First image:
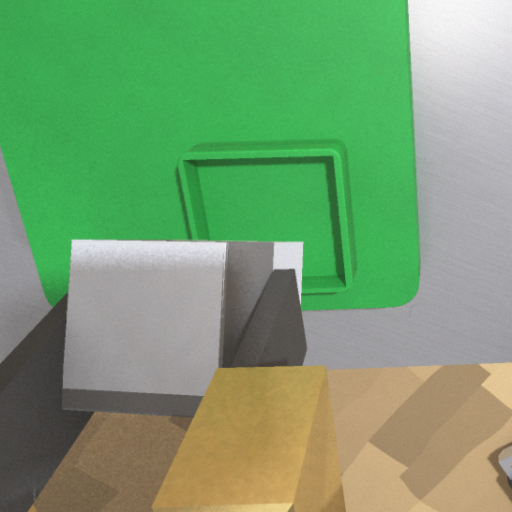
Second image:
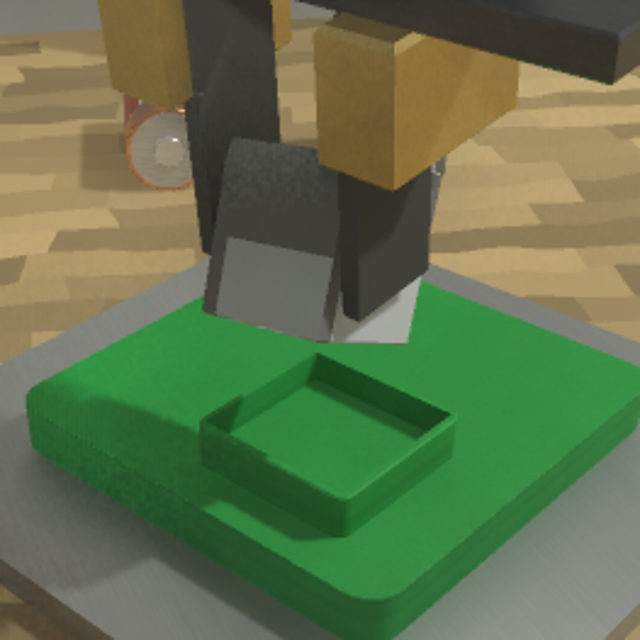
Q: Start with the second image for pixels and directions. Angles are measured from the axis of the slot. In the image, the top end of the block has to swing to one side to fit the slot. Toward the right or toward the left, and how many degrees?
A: Toward the left, 8.0°
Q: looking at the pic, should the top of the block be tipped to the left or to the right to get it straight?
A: left
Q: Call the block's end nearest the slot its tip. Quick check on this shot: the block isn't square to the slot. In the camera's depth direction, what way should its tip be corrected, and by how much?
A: Away from the camera, 24.8°
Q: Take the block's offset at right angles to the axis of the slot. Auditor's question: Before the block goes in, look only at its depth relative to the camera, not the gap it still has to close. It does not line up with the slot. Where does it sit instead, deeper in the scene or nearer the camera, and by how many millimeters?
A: Nearer the camera, 5.8 mm
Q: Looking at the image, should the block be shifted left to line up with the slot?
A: No
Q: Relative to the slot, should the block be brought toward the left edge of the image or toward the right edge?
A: It should be brought toward the right edge.
